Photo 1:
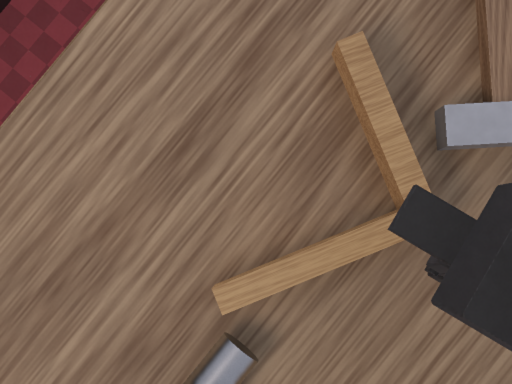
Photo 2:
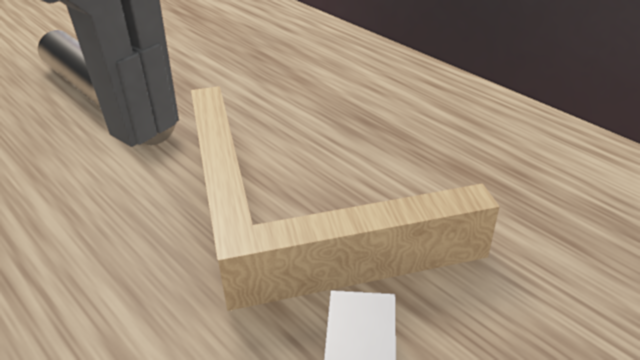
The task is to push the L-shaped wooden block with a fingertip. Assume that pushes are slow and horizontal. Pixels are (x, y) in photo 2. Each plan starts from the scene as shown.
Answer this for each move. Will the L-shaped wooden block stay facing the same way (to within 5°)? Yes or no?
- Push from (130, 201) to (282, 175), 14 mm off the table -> No
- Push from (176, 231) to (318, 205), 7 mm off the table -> No
